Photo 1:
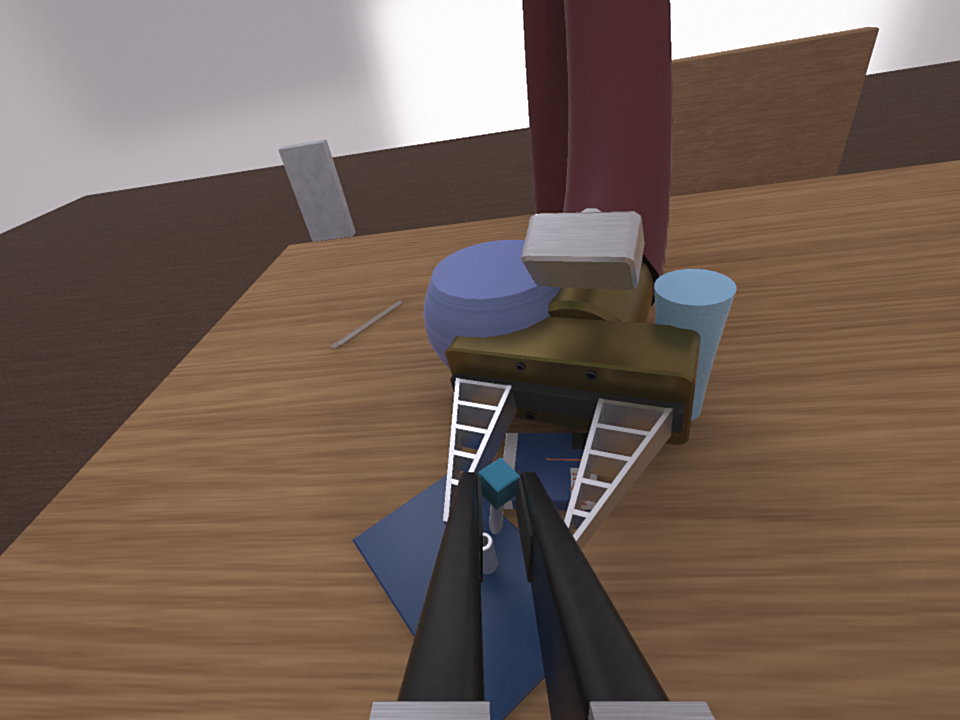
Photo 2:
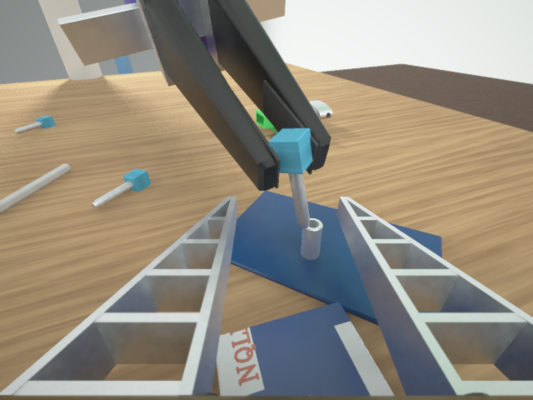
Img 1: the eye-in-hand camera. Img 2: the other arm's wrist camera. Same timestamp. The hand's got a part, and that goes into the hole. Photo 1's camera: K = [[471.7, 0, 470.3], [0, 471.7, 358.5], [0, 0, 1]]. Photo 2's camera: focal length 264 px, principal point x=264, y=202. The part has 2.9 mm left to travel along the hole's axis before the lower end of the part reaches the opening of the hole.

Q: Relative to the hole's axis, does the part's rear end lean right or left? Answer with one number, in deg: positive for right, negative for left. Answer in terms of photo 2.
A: -10
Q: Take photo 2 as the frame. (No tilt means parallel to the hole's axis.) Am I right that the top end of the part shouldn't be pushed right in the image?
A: No
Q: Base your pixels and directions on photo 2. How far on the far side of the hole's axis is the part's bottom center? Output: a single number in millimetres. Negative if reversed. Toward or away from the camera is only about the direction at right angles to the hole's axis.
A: -5.5
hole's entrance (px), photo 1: x=482, y=541
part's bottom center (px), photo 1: x=495, y=530
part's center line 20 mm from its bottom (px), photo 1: x=497, y=503
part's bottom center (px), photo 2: x=304, y=225
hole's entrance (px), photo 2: x=312, y=223
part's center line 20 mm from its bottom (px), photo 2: x=297, y=184
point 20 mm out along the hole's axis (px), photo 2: x=316, y=183
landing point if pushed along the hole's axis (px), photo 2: x=304, y=231
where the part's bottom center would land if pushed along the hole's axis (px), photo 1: x=496, y=534
